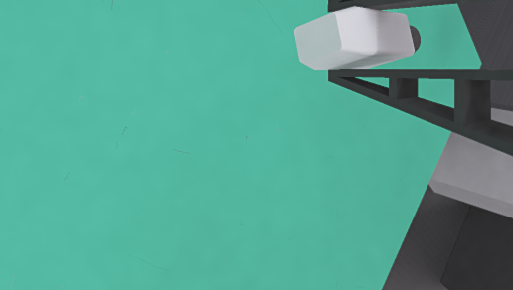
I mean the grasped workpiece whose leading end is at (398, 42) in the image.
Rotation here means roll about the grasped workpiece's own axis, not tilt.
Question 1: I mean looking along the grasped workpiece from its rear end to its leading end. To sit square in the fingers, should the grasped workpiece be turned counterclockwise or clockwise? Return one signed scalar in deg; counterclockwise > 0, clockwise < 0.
-14

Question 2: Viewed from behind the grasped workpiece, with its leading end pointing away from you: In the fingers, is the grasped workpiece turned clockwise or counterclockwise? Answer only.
Counterclockwise

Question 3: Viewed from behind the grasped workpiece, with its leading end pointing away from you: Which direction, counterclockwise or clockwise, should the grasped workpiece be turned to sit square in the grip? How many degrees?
14° clockwise

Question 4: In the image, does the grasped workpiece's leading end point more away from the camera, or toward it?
Away
